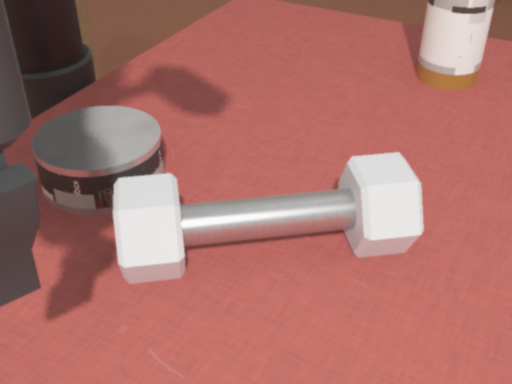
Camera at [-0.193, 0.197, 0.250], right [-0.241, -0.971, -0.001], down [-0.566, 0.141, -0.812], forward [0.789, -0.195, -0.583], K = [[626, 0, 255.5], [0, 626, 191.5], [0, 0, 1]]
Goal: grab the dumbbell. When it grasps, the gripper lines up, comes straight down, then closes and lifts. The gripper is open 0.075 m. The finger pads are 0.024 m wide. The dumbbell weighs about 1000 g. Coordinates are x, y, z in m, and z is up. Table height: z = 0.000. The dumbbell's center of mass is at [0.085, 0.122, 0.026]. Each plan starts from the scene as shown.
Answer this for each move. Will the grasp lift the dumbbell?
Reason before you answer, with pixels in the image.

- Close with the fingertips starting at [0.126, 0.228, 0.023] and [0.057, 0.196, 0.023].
Open fingertips: [79, 206] and [143, 273]
Their height above the table: 0.023 m
Way in: a finger hits the dumbbell at [161, 253].
Answer: No

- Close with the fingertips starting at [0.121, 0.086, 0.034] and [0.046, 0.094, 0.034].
Open fingertips: [307, 165] and [335, 241]
Their height above the table: 0.034 m
Way in: clear.
The fingers overlap it by 0.005 m from their tips.
They meet a corner or a slope.
That's too steep for friction to hold.
Answer: No
